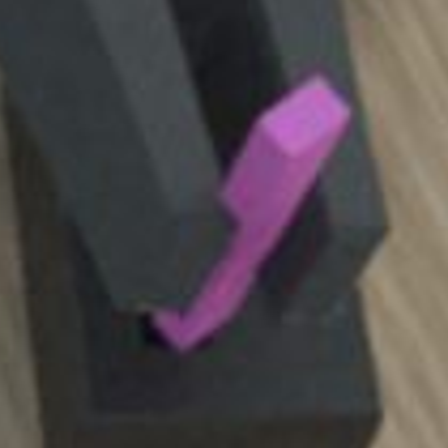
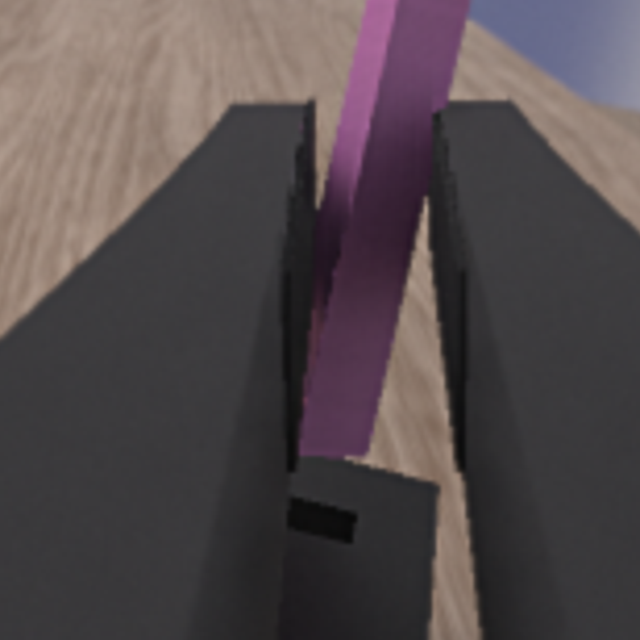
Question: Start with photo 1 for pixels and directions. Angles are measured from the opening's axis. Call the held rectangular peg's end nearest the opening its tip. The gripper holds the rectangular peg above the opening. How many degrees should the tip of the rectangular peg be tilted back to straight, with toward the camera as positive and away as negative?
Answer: +11°

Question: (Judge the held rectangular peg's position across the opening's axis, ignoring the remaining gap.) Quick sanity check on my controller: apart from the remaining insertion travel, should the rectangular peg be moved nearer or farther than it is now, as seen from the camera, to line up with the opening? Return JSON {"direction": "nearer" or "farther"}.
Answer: {"direction": "farther"}

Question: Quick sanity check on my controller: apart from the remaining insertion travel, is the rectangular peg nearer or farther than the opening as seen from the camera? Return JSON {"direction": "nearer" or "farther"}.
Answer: {"direction": "nearer"}

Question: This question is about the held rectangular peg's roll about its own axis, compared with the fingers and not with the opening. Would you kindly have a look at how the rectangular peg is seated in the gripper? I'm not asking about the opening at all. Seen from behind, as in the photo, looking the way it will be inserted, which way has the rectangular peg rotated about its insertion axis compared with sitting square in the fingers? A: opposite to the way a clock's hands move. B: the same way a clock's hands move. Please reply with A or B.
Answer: A

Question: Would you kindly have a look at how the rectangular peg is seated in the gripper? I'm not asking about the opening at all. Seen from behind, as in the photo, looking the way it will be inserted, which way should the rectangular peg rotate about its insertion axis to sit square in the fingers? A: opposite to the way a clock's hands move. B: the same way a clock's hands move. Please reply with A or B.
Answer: B

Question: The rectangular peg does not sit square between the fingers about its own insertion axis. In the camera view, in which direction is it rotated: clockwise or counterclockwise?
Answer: Counterclockwise

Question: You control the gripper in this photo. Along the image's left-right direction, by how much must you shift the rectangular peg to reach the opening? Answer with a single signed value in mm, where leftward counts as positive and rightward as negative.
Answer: +1.4 mm

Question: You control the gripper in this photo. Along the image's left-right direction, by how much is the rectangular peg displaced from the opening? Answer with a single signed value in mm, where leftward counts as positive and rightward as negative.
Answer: -1.4 mm

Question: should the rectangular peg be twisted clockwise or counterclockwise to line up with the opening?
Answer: clockwise

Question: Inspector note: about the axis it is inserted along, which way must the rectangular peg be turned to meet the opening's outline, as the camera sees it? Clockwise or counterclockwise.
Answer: clockwise

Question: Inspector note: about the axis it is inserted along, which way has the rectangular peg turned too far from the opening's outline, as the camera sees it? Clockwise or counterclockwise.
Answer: counterclockwise

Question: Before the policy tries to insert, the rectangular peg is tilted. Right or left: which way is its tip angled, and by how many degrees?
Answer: Left, 5 degrees
